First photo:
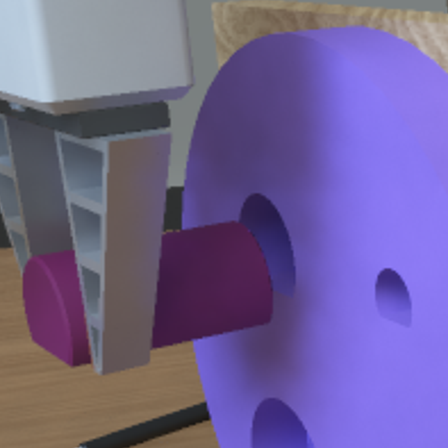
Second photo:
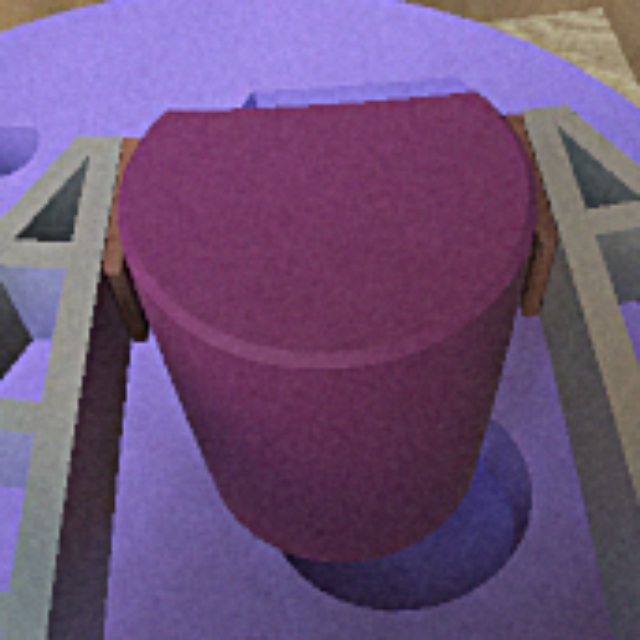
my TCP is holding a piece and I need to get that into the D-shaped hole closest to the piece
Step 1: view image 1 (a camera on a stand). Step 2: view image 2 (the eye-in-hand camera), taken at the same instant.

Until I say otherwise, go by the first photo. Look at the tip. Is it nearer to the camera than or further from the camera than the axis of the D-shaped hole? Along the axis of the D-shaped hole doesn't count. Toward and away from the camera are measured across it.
nearer
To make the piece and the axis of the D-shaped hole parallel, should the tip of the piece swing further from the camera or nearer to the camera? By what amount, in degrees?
0 degrees
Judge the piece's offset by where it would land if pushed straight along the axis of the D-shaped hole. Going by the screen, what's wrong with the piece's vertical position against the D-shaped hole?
It's low
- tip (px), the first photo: [246, 279]
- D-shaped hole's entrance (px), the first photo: [266, 254]
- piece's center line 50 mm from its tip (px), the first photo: [79, 313]
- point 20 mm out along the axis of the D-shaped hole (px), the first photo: [204, 266]
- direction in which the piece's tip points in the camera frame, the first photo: [0.81, -0.23, 0.54]
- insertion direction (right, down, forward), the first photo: [0.81, -0.23, 0.54]
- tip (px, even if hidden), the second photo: [343, 446]
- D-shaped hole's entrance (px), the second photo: [400, 495]
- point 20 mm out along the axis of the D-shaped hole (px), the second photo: [404, 446]
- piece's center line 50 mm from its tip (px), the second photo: [330, 246]
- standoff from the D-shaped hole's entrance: 10.5 mm
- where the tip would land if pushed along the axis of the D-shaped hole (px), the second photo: [345, 472]
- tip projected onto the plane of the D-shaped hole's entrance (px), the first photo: [278, 273]
